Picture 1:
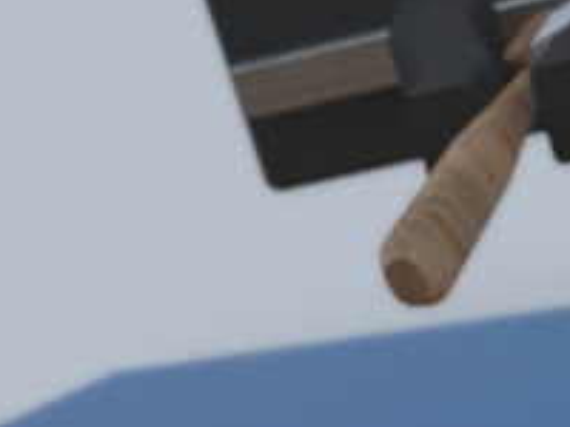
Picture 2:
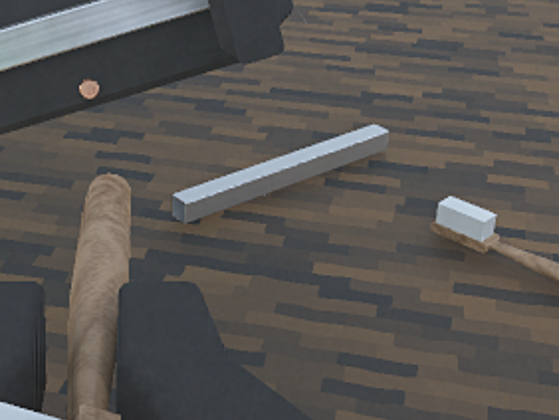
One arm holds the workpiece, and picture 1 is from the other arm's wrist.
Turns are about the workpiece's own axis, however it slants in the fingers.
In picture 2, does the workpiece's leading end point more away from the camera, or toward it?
away
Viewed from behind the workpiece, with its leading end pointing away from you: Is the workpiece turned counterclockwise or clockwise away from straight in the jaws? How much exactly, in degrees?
clockwise, 18°
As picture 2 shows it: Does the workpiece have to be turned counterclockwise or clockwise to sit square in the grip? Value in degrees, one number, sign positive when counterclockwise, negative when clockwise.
18
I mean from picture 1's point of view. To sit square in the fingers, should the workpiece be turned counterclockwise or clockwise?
clockwise
